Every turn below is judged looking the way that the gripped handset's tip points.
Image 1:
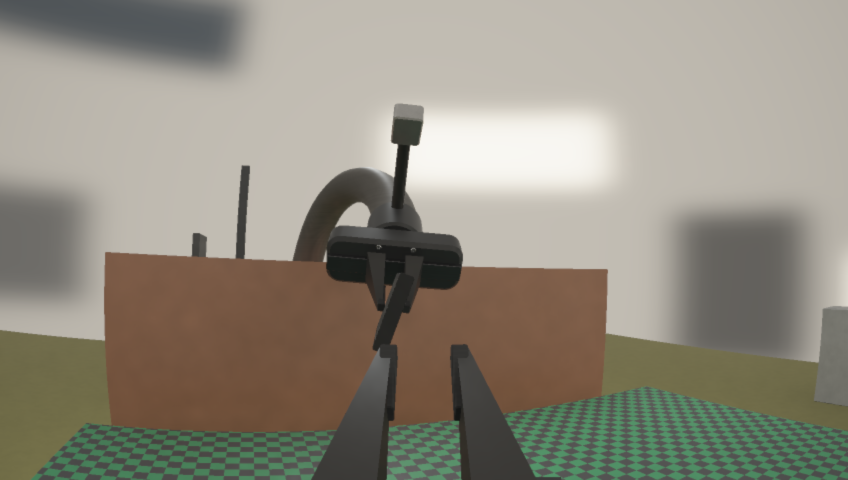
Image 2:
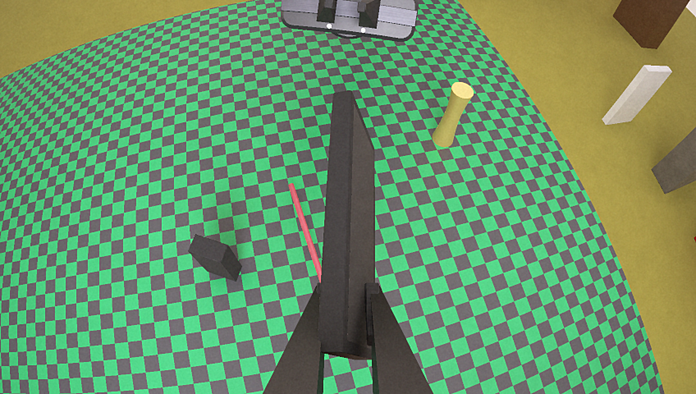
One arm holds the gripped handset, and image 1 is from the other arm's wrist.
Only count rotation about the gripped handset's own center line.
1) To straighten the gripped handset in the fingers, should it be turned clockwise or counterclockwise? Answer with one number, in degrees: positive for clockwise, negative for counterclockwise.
+16
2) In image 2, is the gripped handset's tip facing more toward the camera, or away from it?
away
